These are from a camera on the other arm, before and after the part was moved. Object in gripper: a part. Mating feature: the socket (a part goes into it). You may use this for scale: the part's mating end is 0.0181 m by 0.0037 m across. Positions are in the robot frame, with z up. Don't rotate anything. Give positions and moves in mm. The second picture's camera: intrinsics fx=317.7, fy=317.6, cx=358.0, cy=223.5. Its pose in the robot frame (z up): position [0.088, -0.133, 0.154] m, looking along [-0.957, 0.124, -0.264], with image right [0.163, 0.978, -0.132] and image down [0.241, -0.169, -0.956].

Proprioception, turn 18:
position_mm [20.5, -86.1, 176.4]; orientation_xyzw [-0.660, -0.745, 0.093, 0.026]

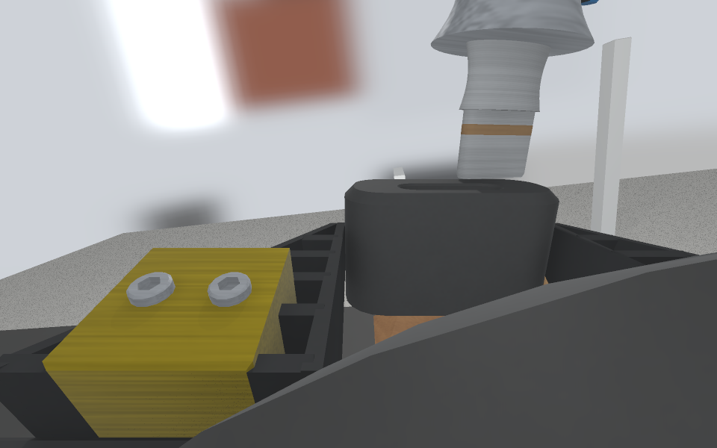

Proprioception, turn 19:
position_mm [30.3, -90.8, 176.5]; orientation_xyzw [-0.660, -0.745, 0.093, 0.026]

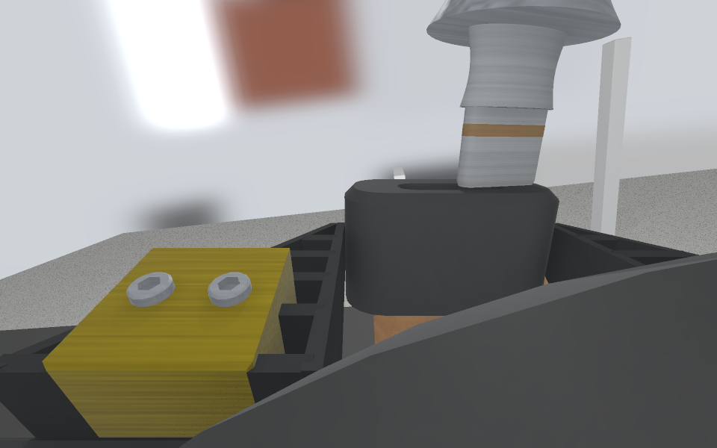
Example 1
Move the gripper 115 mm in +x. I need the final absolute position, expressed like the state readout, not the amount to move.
[145.3, -90.8, 176.5]
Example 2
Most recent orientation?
[-0.660, -0.745, 0.093, 0.026]
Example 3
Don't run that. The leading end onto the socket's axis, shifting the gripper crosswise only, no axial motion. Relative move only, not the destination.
[-1.3, -9.4, 1.2]
